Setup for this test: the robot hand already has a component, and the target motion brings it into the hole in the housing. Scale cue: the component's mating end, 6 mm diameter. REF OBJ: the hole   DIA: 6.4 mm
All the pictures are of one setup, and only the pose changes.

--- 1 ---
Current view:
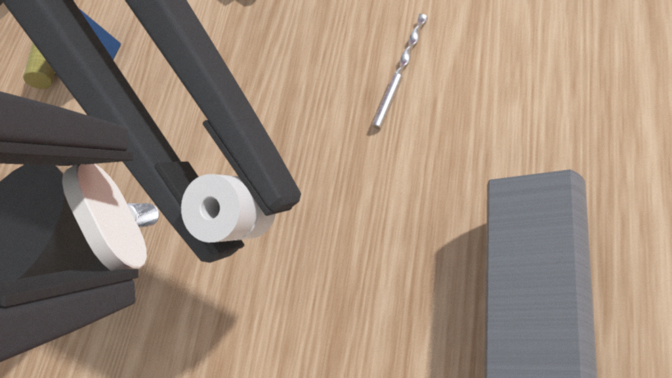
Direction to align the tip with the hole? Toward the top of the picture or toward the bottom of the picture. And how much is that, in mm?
up, 1.6 mm
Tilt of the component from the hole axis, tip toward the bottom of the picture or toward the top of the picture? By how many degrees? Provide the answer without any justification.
up, 1°
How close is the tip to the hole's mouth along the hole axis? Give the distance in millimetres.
27.7 mm

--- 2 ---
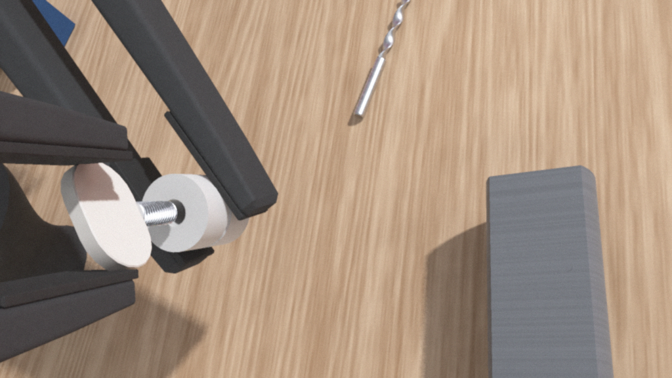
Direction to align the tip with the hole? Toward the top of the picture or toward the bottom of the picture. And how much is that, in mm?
down, 0.1 mm
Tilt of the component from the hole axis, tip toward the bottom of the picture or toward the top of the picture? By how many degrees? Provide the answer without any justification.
0°
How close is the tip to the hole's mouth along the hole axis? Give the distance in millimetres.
2.8 mm

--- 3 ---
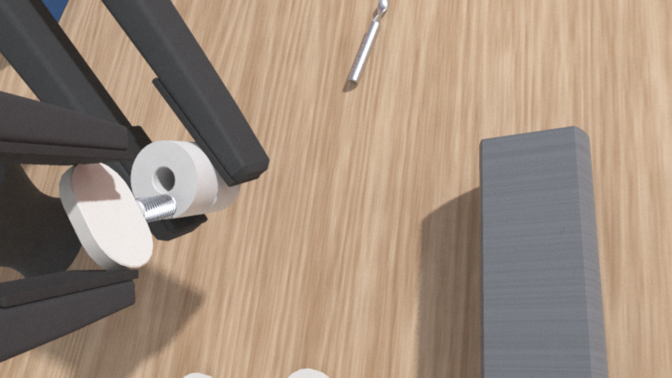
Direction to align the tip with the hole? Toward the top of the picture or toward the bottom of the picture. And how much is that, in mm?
up, 6.6 mm
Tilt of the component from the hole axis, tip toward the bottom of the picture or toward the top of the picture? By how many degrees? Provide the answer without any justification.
up, 2°
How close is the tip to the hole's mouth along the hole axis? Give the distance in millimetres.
1.8 mm

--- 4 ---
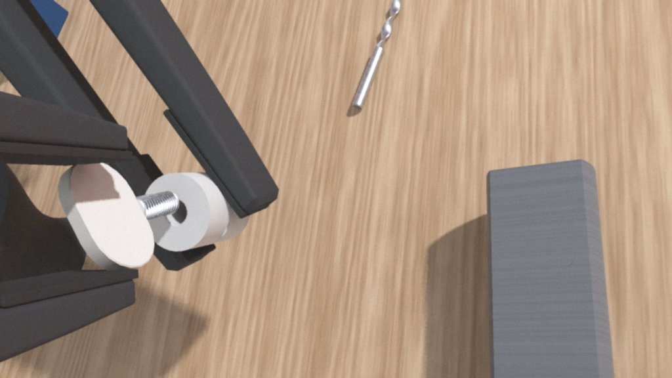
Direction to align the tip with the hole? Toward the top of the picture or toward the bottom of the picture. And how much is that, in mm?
down, 2.6 mm
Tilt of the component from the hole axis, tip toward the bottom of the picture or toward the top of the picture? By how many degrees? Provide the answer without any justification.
up, 4°
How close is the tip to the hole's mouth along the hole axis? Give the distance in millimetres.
3.0 mm

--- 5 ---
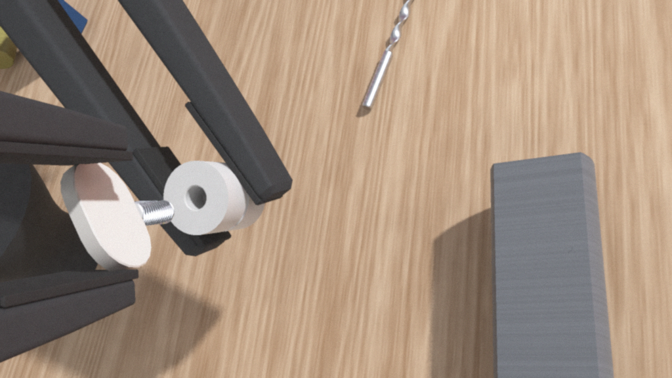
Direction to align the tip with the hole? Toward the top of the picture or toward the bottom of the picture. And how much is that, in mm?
up, 3.2 mm
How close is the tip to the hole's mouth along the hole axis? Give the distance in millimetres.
12.6 mm
